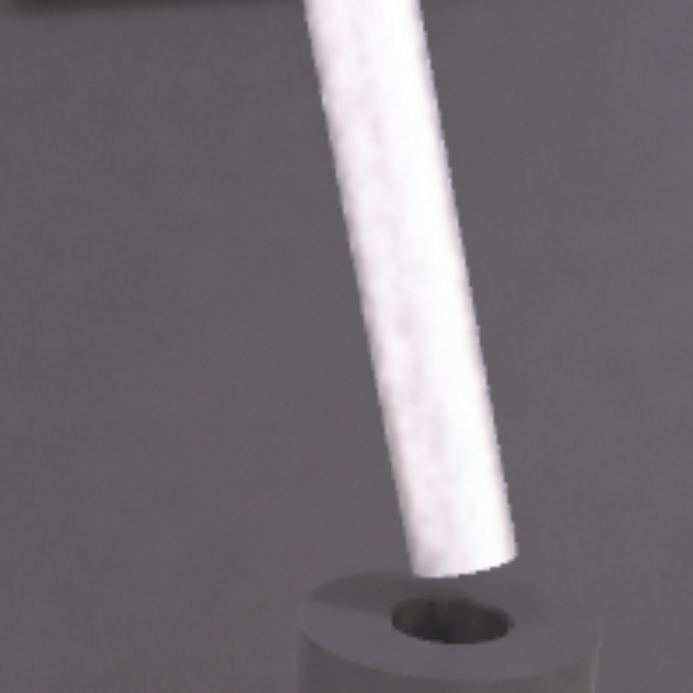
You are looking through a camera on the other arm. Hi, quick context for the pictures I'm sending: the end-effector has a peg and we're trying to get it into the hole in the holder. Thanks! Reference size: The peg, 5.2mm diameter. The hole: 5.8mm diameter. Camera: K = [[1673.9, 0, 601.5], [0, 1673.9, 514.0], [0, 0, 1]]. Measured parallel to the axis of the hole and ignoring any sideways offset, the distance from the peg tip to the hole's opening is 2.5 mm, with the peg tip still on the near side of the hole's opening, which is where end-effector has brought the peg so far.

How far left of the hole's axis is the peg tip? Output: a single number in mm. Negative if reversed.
0

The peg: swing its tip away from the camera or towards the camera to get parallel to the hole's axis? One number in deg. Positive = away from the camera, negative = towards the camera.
7

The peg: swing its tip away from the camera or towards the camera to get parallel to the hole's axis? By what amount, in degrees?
Away, 7 degrees

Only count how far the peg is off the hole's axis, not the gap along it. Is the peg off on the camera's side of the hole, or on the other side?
the other side

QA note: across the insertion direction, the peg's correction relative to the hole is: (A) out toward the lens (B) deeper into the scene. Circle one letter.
A

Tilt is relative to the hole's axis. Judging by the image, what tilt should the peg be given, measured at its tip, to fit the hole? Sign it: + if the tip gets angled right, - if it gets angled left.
-15°
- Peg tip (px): (464, 562)
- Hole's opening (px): (450, 619)
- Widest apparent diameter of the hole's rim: 118 px
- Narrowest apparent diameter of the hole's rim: 43 px
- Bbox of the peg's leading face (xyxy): [412, 548, 516, 577]
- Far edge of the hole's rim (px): (452, 598)
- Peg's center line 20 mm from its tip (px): (389, 151)
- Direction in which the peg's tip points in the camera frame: [0.16, 0.97, 0.19]
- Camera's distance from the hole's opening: 8.2 cm
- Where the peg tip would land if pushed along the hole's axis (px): (461, 608)
